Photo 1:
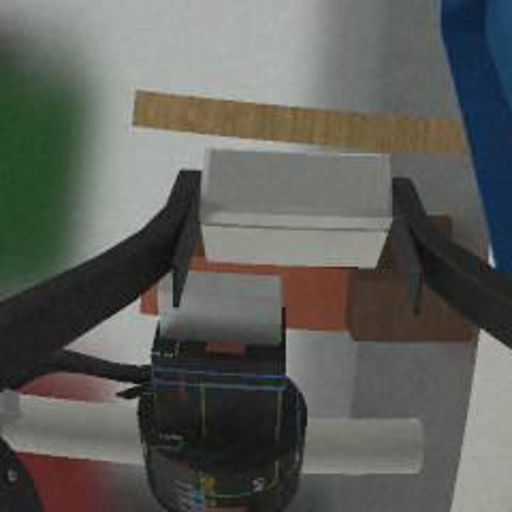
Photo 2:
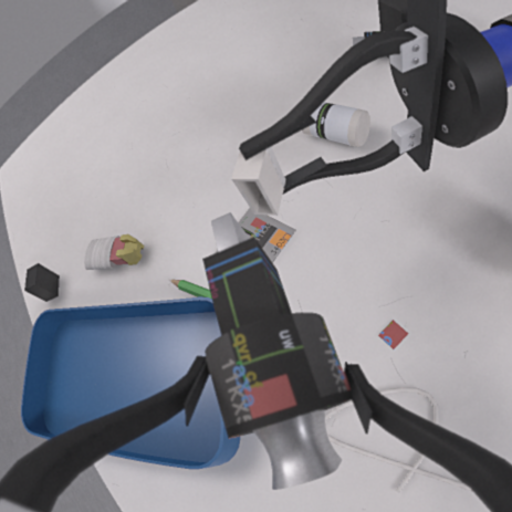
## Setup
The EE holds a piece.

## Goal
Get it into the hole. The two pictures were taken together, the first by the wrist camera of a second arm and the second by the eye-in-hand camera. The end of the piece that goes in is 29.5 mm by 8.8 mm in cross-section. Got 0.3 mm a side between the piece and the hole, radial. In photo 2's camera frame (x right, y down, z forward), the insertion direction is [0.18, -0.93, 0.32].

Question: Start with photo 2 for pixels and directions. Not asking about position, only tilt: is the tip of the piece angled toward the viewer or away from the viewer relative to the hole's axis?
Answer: away
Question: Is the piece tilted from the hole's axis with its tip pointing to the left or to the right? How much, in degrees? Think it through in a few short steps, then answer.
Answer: Tip at (233, 232)
50 mm back along its center line: (266, 343)
If it were straight, that would be at (205, 349)
The difference has a component of 57.4 px to the right
At about 2.66 px/mm, that's 57.4 / 2.66 = 21.6 mm
Its back end leans asin(21.6 / 50) = 26° that way, so its tip points to the left
Answer: left, 26 degrees
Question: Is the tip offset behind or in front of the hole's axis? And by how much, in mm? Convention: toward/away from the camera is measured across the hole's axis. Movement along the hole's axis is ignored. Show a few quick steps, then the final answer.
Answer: Photo 2: tip at (233, 232), hole at (256, 198)
Photo 1: tip at (220, 283), hole at (292, 236)
Let g be the gap along the axis, d the offset away from photo 2's camera, and s the offset to the right in photo 2
s ≈ -6.1 mm
In photo 2 it looks 16.3 mm out along the axis: 0.88 g + 0.47 d + 0.01 s = 16.3
In photo 1 it looks -15.9 mm across the axis (right is positive): 0.87 d + 0.49 s = -15.9
Solving: g = 26.5 mm, d = -14.8 mm
Answer: in front, 14.8 mm
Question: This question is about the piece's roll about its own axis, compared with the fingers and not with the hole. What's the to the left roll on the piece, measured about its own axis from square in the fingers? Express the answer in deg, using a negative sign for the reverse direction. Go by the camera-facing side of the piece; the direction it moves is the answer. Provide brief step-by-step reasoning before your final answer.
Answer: Across its tip, its midline runs from (224, 236) to (242, 228)
Square in the fingers, that would run from (224, 234) to (243, 230)
So it's rolled about 18° to the left
Answer: 18
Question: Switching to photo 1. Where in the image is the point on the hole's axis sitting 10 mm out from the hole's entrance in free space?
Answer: (290, 255)
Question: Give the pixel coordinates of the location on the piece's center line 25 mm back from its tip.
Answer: (221, 355)
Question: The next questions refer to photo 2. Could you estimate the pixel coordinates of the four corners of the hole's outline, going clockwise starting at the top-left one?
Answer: (236, 181), (255, 181), (273, 213), (256, 212)
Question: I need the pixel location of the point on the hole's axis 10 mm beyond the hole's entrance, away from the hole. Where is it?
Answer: (251, 216)
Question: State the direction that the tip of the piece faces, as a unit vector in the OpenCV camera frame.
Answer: [-0.30, -0.85, 0.43]
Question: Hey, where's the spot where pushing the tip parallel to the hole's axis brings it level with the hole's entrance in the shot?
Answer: (247, 180)
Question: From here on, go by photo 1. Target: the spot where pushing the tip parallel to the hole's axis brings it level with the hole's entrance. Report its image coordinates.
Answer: (213, 237)
